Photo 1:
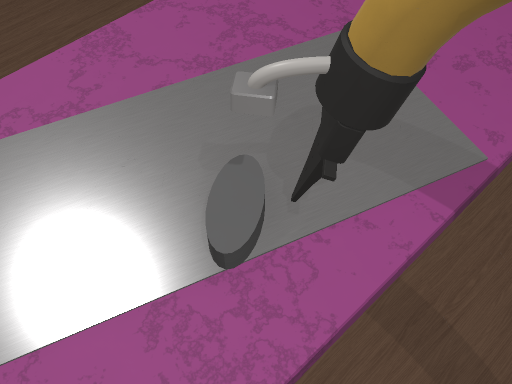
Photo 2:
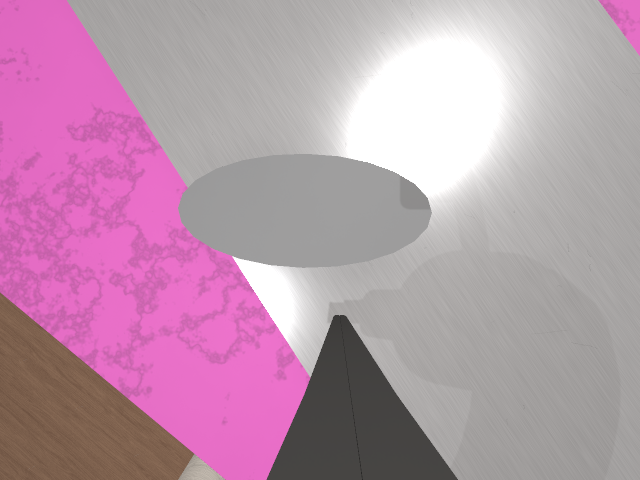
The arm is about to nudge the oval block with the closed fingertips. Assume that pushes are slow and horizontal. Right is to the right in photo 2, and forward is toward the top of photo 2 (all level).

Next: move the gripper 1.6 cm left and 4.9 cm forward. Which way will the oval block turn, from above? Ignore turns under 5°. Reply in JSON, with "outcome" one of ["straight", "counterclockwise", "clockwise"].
{"outcome": "straight"}

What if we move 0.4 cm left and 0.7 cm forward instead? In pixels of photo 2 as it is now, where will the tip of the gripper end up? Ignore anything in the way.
(331, 306)

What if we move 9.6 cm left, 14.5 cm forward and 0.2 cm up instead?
(173, 66)

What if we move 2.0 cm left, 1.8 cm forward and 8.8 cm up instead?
(273, 345)

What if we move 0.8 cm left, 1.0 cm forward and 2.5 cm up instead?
(326, 311)
